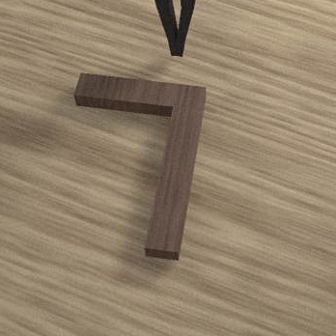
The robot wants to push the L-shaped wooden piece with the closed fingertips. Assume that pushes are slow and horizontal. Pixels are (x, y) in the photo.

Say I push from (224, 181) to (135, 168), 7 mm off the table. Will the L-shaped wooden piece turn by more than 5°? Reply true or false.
true
